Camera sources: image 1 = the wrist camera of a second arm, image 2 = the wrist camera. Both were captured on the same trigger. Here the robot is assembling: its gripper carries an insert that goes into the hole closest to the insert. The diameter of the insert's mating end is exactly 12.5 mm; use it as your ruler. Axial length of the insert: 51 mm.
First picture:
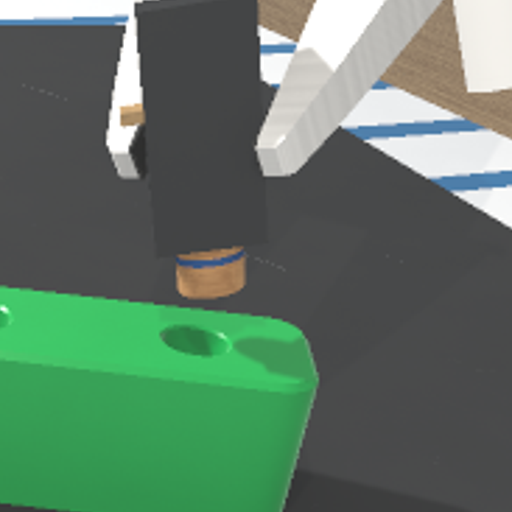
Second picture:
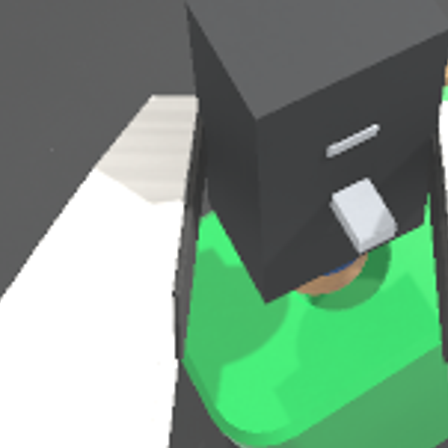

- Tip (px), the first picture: (211, 287)
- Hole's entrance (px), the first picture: (195, 339)
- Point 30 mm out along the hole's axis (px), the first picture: (229, 186)
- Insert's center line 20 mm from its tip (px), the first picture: (205, 181)
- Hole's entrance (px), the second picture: (336, 258)
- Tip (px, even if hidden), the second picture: (315, 246)
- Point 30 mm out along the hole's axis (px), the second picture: (267, 159)
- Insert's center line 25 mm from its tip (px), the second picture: (316, 147)
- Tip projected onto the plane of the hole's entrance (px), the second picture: (336, 276)
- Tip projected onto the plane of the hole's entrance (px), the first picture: (201, 336)
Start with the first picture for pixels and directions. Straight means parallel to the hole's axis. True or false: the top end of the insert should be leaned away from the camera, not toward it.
False
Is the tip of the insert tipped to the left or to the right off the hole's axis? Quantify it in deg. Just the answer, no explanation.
15° right
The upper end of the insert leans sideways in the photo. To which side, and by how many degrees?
Left, 15°
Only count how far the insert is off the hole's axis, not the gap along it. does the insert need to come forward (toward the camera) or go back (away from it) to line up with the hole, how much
forward, 2.1 mm
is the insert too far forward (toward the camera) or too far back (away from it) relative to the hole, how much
too far back, 2.1 mm
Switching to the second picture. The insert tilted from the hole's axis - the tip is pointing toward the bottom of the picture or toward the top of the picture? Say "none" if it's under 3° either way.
none
